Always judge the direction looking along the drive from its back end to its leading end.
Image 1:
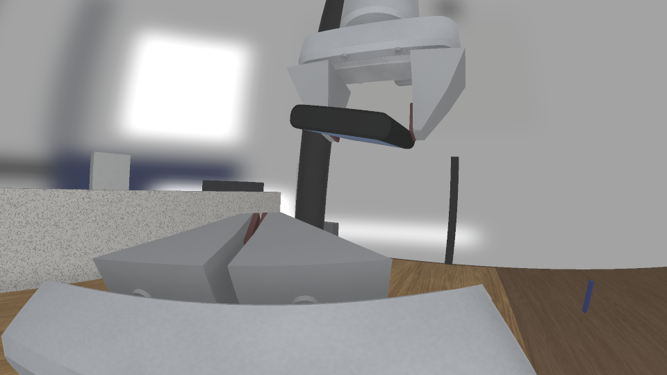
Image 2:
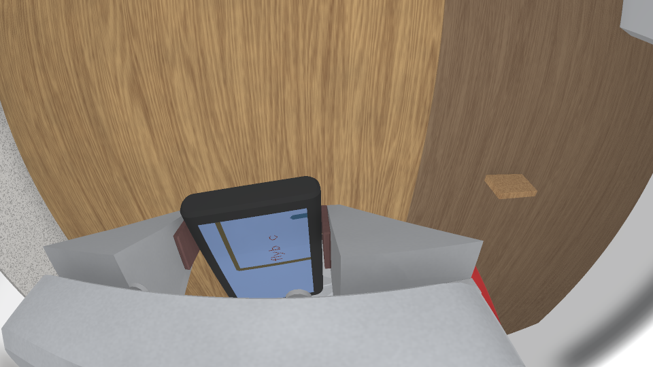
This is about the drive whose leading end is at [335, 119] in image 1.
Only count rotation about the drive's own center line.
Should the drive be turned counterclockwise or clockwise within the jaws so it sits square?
clockwise
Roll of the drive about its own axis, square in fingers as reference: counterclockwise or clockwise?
counterclockwise
